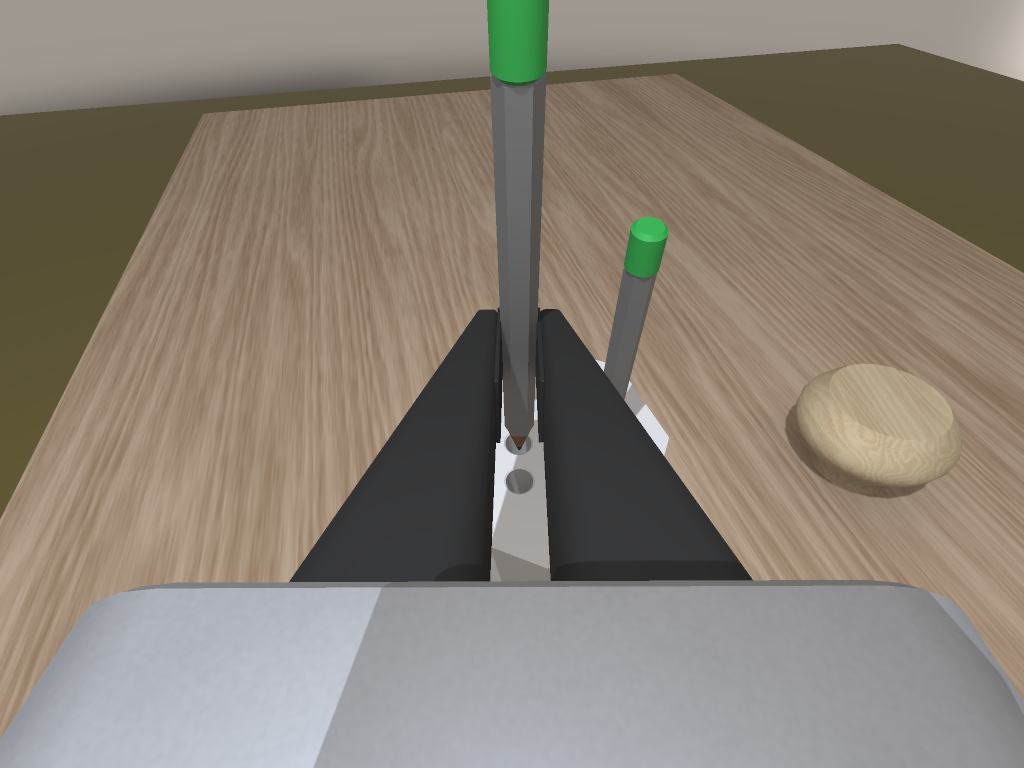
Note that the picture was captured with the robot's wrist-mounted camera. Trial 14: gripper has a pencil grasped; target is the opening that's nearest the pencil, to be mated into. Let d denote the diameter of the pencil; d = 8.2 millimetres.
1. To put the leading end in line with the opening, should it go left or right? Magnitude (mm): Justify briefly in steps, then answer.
Leading end at (519, 449), opening at (519, 480)
Gap along the axis ≈ 21.0 mm
Pushed straight in, it lands at (519, 480)
Its miss has a component of 0.0 px right
Scale that way ≈ 3.01 px/mm
Offset = 0.0 / 3.01 = 0.0 mm
=> 0.0 mm
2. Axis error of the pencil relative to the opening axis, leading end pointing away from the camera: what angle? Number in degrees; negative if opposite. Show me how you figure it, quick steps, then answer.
If it were straight, the pencil would be seen about 30° from end-on
It's seen about 30° from end-on
Its tail end leans 30 - 30 = 0°
=> 0
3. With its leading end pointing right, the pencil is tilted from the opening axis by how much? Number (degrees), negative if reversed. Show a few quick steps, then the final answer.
Leading end at (519, 449)
50 mm back along its center line: (518, 341)
If it were straight, that would be at (518, 341)
The difference has a component of 0.5 px right
At about 4.34 px/mm, that's 0.5 / 4.34 = 0.1 mm
Its tail end leans asin(0.1 / 50) = 0° that way
=> 0
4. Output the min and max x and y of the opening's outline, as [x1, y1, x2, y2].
[505, 468, 533, 492]
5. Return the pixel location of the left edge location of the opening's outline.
(505, 480)
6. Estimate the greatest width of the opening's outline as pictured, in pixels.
27 px
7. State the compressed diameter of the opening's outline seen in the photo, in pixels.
24 px
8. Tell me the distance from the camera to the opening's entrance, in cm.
19.1 cm
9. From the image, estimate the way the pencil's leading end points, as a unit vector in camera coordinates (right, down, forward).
[0.01, 0.59, 0.81]
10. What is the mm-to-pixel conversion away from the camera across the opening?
2.7
